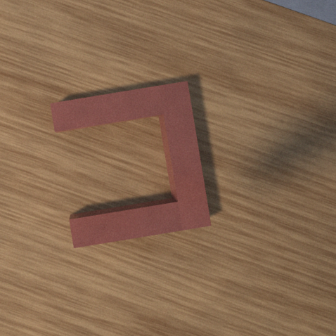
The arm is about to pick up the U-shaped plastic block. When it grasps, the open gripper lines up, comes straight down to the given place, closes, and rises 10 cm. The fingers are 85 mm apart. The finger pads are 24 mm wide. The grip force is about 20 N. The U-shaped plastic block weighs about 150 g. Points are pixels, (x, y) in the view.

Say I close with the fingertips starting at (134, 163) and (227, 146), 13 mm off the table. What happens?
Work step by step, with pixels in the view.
Way in: clear.
The fingers overlap it by 7 mm from their tips.
Width at the pads: 25 mm
Once gripped, the pads press on it head-on.
Weight: about 150 g
Center of mass: (141, 161), 38 mm horizontally from the middle of where it's gripped
The pads can hold that.
Answer: It's held firmly, and lifts cleanly.
